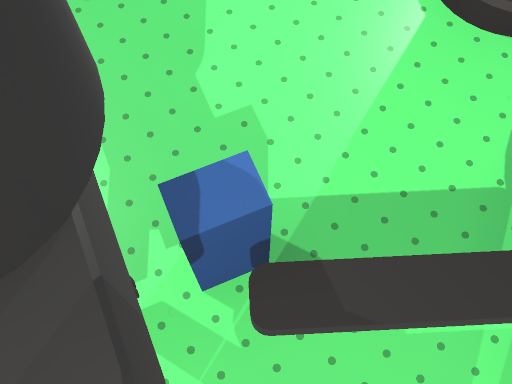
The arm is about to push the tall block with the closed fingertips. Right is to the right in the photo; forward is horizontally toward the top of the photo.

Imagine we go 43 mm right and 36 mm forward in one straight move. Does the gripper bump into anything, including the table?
Yes
